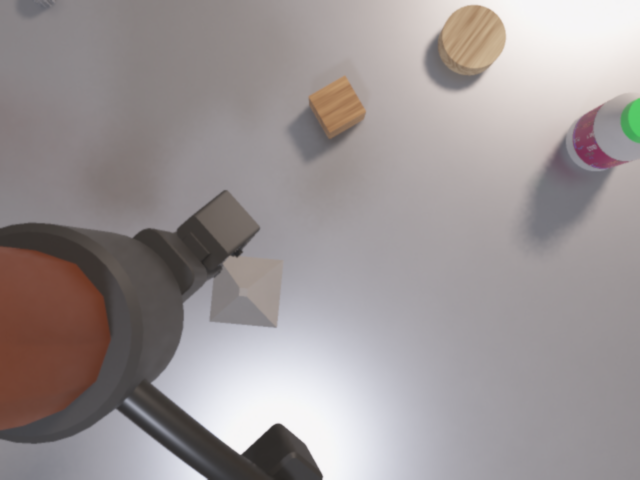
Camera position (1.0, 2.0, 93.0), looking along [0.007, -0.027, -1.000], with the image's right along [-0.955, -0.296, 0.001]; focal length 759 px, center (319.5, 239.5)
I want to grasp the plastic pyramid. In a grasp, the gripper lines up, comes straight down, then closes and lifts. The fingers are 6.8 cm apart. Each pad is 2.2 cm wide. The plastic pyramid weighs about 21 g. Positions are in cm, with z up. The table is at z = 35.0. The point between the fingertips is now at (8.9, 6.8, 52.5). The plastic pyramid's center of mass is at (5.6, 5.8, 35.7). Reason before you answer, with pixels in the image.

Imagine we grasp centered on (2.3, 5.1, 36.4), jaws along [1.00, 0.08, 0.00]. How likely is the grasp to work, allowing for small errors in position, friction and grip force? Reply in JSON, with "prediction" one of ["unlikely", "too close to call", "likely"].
Open fingertips: (245, 284) and (334, 304)
Their height above the table: 1.4 cm
Way in: a finger hits the plastic pyramid at (243, 288).
Answer: {"prediction": "unlikely"}
